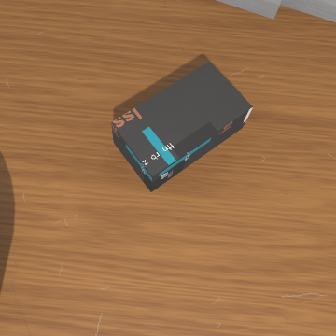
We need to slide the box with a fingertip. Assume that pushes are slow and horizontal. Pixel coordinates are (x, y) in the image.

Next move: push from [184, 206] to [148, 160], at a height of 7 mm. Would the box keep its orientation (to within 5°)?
No.
